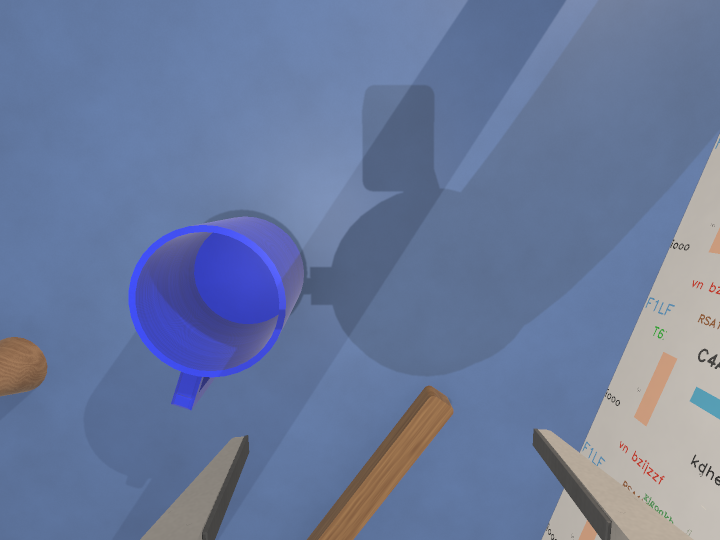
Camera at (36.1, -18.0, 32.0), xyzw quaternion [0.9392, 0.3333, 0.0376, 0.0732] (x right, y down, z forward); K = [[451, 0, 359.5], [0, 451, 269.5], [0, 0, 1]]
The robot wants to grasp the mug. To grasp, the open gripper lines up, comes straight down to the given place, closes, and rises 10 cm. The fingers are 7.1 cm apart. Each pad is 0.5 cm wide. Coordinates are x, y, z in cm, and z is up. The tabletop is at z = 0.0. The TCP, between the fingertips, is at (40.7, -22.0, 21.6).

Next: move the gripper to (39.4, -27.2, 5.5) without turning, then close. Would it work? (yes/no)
no

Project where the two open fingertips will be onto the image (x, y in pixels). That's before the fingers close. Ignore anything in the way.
(238, 349) and (355, 346)

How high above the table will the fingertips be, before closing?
5.5 cm
